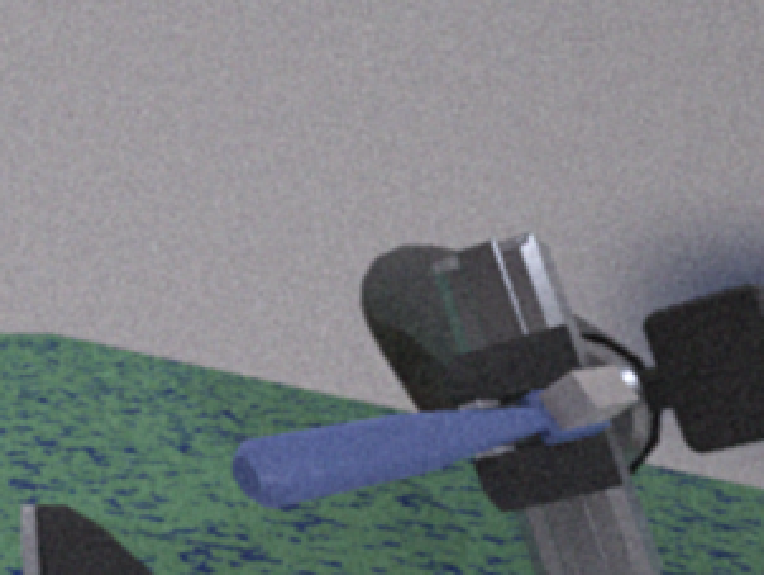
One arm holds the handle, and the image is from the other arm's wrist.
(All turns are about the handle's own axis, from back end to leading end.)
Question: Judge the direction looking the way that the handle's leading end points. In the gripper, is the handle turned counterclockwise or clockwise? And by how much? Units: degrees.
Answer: Clockwise, 18.0 degrees
